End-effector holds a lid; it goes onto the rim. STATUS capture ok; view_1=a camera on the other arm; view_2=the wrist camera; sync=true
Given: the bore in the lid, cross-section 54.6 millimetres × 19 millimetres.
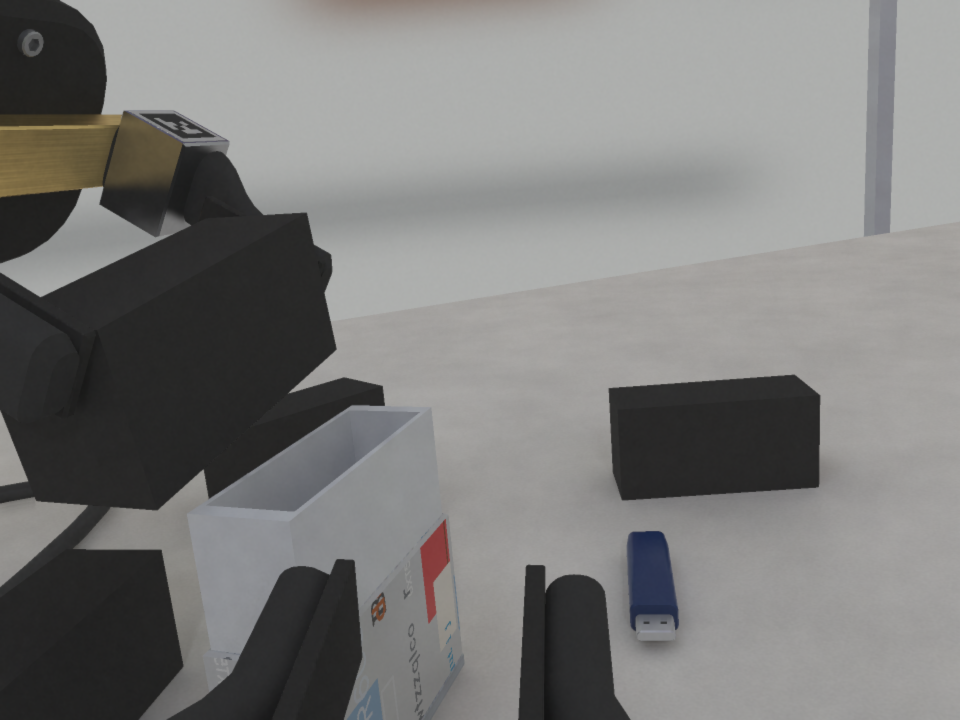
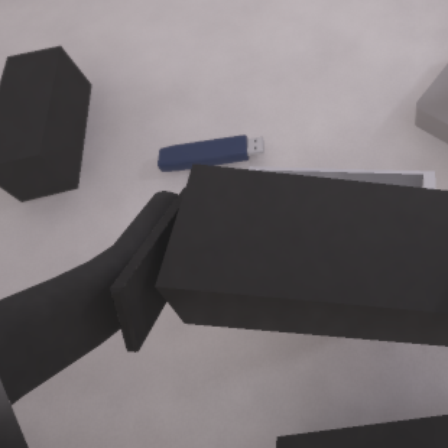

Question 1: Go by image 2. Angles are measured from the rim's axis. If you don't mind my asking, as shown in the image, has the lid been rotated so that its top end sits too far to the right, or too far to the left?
Its top end sits 9° too far to the right.
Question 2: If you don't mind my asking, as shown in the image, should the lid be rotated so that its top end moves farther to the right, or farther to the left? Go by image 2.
Its top end should move 9° farther to the left.
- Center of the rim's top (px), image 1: (326, 452)
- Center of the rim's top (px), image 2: (338, 197)
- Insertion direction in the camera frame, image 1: [0.08, 0.97, 0.24]
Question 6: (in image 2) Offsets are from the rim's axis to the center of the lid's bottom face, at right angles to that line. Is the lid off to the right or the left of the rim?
It's off to the left.
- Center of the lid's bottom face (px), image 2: (326, 280)
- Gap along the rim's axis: 6.0 mm
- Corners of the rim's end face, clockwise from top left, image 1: (186, 513), (352, 405), (431, 407), (289, 521)
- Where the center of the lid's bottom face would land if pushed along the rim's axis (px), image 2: (329, 288)
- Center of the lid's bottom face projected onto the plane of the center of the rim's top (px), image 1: (212, 447)
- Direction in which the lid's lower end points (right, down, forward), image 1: [0.13, 0.91, 0.39]
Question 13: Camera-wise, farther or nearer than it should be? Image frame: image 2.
Nearer
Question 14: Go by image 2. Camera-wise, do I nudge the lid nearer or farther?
farther
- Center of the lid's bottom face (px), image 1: (207, 416)
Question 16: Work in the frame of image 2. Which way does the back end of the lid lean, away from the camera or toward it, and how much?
Toward the camera, 3 degrees.
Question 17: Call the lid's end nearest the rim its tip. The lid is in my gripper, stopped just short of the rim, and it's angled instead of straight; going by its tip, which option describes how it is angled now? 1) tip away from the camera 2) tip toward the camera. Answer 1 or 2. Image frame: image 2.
1
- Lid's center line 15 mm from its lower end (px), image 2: (331, 260)
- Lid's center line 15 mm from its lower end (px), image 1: (184, 339)
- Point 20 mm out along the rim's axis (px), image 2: (331, 161)
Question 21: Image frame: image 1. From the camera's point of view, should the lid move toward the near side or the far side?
Toward the near side.
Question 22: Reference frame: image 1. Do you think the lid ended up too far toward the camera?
No
